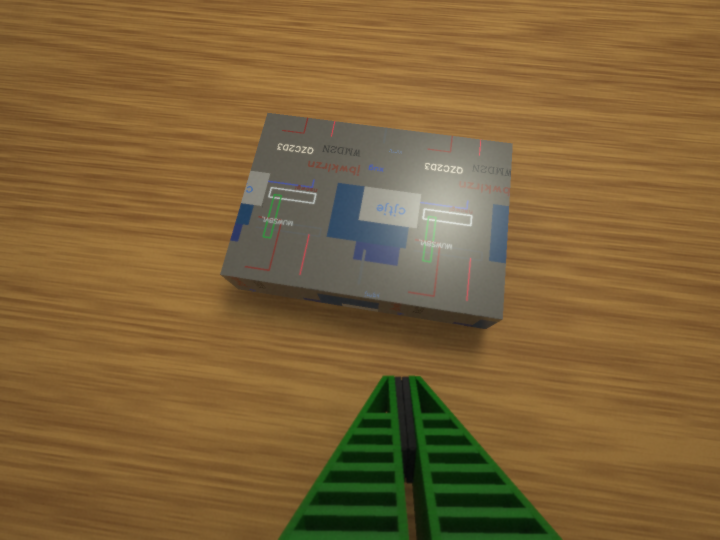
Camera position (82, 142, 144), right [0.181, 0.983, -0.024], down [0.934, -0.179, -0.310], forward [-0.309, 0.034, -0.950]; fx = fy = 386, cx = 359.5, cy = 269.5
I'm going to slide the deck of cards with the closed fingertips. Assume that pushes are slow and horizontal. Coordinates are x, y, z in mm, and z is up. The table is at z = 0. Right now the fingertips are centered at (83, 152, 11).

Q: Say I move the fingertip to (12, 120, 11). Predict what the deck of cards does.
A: It slides, and turns clockwise by about 30° (seen from above).
